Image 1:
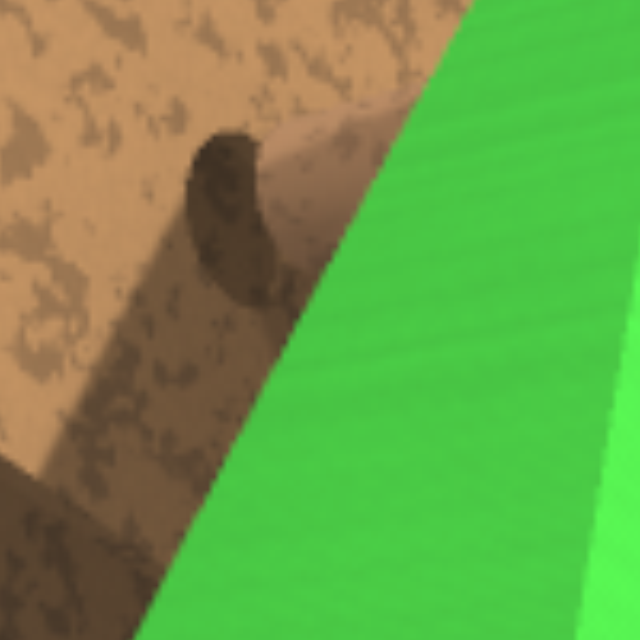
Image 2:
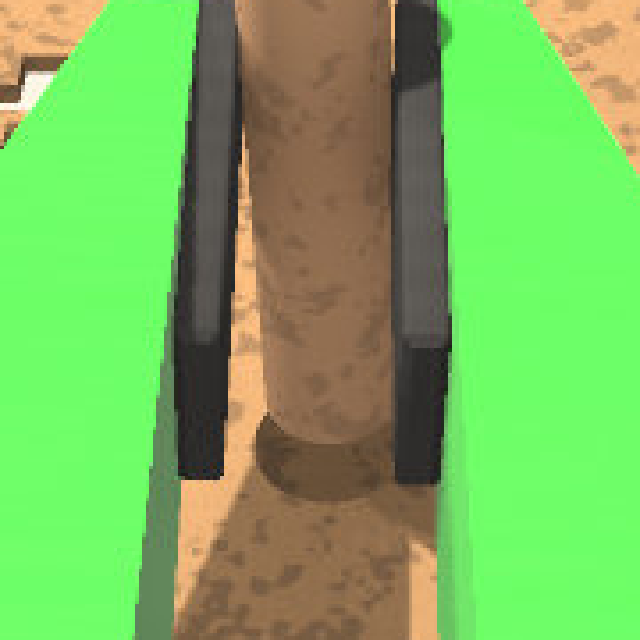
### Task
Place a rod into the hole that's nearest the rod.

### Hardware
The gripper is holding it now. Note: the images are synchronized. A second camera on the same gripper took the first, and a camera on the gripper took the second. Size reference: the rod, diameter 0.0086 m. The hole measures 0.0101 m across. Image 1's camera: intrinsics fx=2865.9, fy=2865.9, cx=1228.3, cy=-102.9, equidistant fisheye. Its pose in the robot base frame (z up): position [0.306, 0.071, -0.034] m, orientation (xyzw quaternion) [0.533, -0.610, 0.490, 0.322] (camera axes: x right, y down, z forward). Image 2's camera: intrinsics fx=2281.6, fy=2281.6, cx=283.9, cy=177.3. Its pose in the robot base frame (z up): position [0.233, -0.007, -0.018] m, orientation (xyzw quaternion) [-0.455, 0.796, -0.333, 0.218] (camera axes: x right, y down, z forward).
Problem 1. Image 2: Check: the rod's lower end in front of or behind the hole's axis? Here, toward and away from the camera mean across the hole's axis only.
Behind

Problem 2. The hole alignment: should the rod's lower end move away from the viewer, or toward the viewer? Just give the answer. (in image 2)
Toward

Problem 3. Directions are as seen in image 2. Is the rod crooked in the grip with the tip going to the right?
Yes

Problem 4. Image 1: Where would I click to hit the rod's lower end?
[307, 196]

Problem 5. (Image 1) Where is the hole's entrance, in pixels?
[245, 220]

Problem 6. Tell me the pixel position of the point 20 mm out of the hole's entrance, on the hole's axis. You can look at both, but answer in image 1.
[535, 143]

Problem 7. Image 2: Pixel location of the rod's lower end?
[330, 393]

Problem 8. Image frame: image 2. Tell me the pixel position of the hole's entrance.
[329, 443]

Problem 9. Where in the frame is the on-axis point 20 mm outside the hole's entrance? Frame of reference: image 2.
[318, 227]

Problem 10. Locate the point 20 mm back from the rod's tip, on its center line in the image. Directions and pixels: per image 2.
[320, 169]

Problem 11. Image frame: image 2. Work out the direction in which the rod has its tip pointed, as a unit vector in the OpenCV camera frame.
[0.04, 0.73, 0.68]

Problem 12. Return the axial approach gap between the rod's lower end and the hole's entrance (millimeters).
4.2

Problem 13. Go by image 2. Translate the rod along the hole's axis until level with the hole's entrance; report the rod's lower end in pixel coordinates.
[332, 435]

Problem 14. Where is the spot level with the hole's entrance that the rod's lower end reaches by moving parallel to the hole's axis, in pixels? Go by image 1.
[250, 211]

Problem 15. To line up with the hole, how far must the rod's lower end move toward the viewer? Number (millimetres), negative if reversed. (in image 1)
0.6
